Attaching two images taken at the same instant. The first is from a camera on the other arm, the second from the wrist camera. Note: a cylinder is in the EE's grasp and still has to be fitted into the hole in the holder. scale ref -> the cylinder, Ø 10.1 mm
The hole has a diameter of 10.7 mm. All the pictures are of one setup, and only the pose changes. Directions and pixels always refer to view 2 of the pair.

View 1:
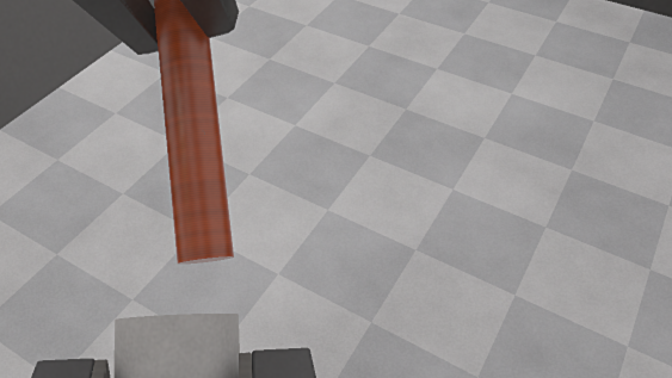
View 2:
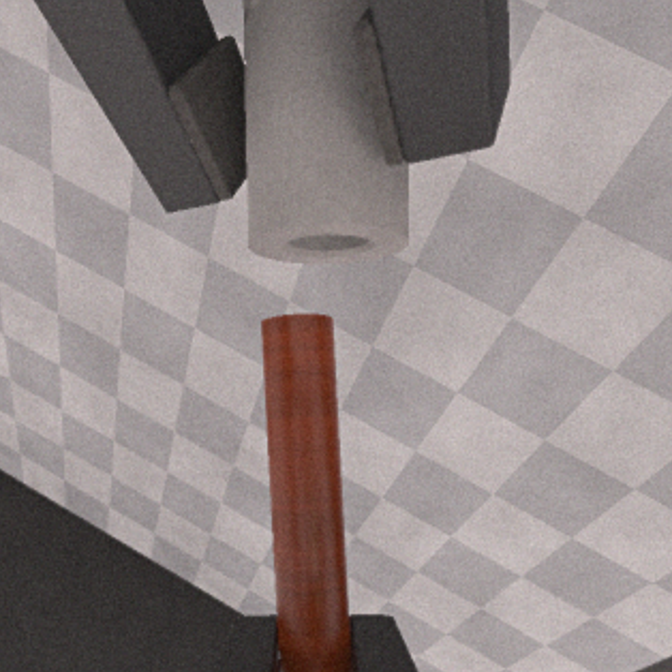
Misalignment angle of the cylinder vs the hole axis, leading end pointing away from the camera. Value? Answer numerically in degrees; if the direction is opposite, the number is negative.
4
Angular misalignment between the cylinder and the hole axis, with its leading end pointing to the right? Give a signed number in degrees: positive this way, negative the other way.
-2
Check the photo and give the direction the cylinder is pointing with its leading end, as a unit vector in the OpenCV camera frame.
[-0.05, -1.00, -0.01]

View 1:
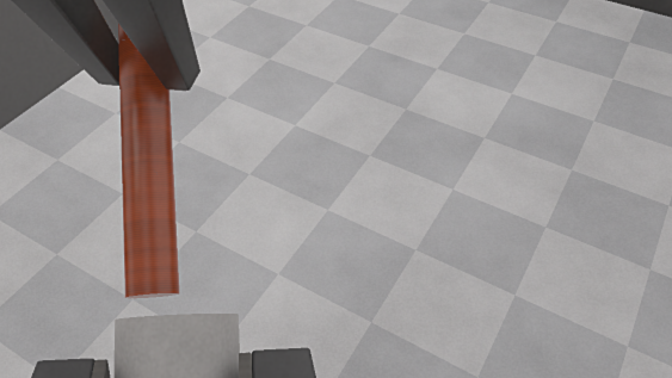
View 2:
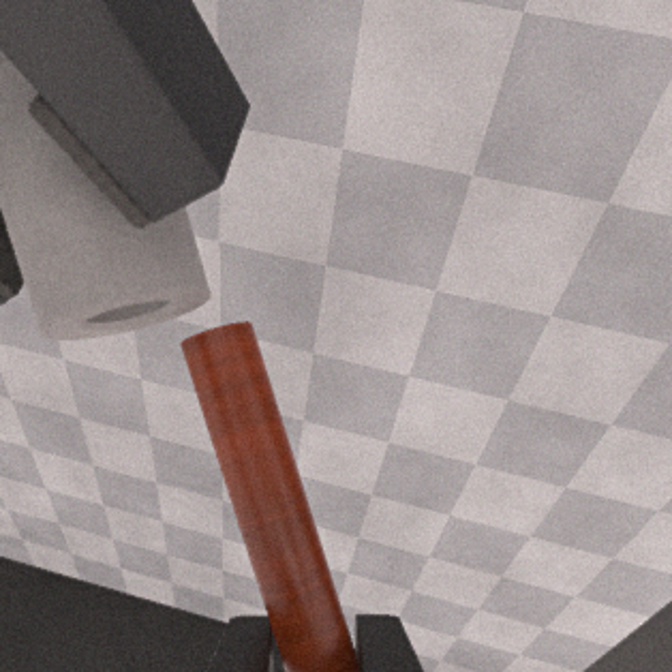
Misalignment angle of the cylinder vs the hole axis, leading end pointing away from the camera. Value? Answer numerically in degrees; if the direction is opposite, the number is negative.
2
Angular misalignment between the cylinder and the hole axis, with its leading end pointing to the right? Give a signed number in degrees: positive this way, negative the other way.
-1
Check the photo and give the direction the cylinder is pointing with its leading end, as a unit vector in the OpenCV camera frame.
[-0.30, -0.95, -0.05]

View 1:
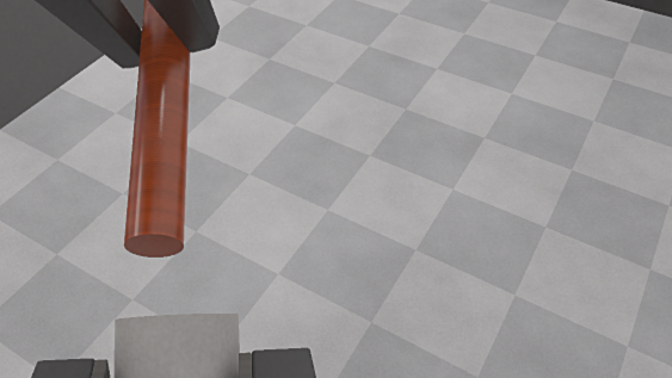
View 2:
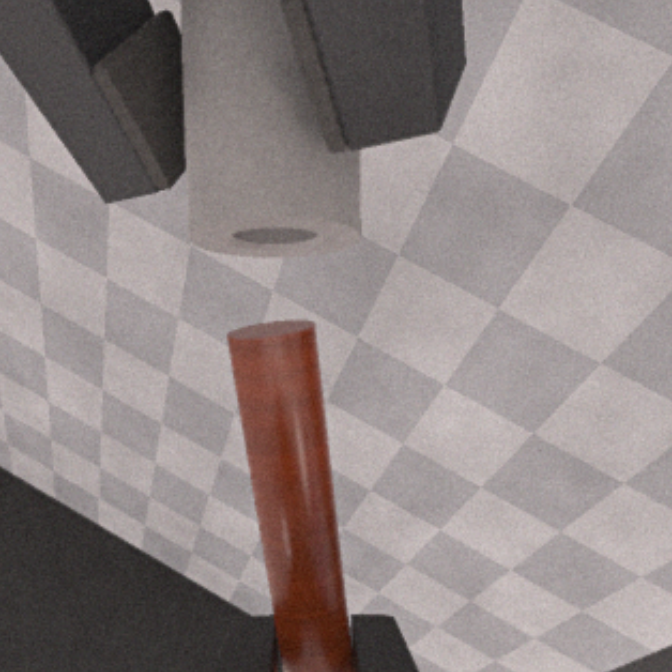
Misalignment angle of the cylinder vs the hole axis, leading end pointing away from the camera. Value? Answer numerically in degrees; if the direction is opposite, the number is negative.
-14
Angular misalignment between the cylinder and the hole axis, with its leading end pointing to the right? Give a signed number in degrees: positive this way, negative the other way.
-7
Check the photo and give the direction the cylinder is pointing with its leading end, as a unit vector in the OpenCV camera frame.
[-0.12, -0.93, -0.35]
